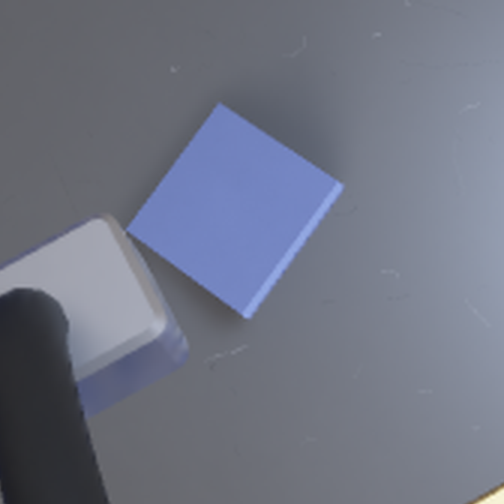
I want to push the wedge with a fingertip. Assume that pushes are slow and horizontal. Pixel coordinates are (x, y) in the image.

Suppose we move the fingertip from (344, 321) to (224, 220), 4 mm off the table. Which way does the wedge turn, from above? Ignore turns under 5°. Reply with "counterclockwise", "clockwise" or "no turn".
clockwise
